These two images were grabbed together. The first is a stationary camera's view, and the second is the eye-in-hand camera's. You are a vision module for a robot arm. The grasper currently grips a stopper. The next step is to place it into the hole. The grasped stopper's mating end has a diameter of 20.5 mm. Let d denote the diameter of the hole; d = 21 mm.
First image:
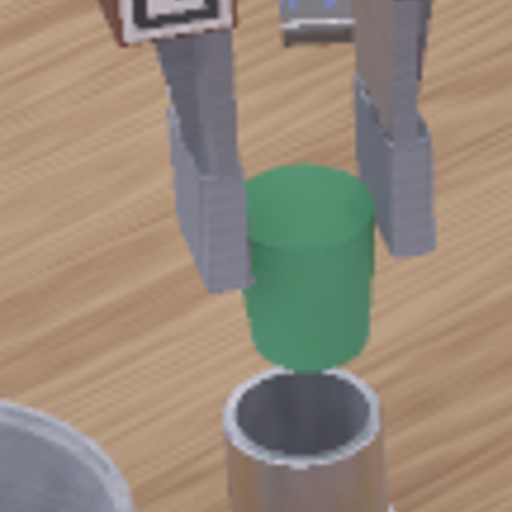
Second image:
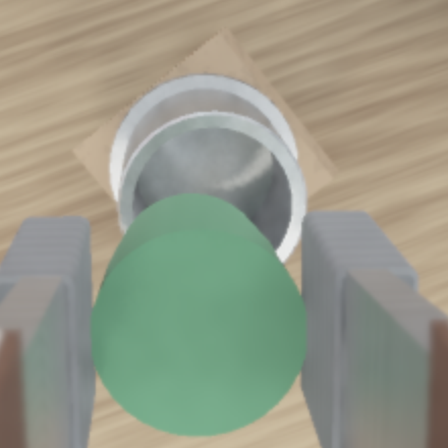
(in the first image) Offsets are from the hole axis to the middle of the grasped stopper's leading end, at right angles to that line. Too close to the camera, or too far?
Too far.
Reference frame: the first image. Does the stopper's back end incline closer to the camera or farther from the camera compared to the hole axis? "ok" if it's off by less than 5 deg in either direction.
ok
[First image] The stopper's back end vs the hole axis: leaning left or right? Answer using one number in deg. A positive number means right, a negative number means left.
0
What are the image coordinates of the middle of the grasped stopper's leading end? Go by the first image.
(310, 335)
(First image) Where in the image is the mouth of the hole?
(302, 412)
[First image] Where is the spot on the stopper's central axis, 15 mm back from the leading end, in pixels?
(305, 256)
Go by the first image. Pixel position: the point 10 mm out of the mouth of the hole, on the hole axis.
(299, 361)
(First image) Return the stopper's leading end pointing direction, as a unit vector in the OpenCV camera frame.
[-0.04, 0.69, 0.72]
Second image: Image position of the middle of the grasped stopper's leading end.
(191, 265)
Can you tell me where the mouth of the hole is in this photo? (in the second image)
(212, 206)
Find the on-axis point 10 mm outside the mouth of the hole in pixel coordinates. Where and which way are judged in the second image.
(216, 225)
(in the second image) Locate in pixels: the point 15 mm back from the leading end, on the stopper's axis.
(195, 305)
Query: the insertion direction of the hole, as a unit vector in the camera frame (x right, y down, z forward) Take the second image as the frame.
[-0.02, -0.21, 0.98]
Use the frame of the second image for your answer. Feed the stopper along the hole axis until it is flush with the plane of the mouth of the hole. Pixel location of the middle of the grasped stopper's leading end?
(188, 242)
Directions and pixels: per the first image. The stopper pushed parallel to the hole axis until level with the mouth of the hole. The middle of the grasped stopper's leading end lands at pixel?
(314, 390)
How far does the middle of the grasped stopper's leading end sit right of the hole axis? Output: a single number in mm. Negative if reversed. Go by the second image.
-3.1
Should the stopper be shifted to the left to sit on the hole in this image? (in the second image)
No
